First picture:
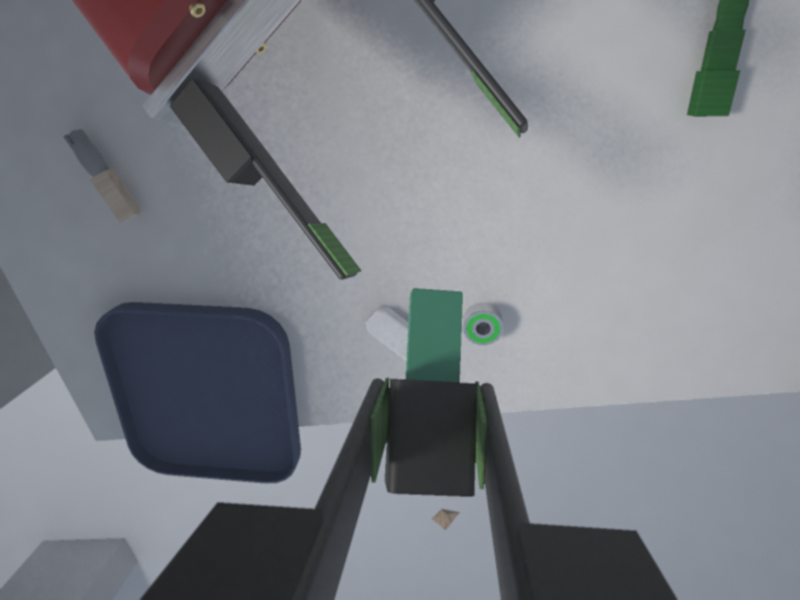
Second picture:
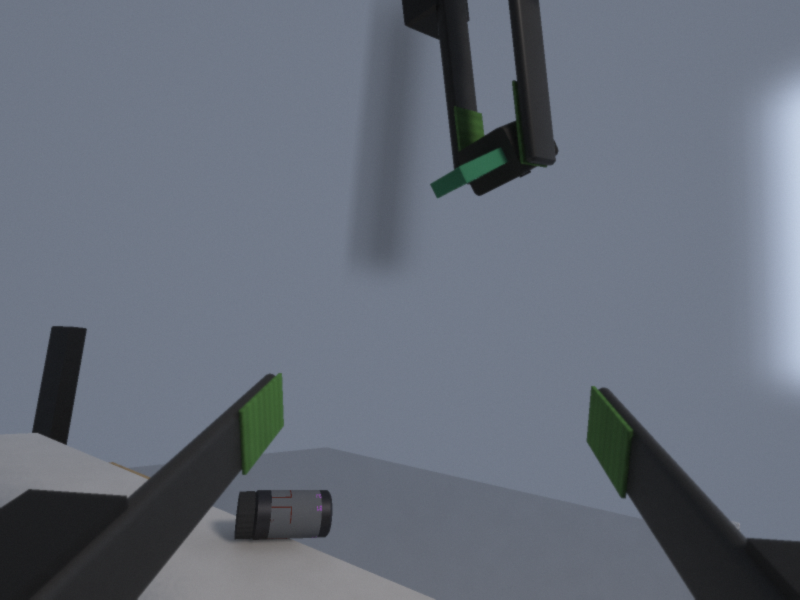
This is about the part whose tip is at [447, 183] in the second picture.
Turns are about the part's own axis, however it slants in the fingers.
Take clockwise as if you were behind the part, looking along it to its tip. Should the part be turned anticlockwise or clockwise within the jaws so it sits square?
Anticlockwise
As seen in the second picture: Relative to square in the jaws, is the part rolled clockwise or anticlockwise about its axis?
Anticlockwise
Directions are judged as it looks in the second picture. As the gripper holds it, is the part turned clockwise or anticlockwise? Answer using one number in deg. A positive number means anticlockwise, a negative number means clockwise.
+10
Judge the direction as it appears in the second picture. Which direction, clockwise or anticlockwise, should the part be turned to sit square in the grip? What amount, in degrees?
Clockwise, 10 degrees
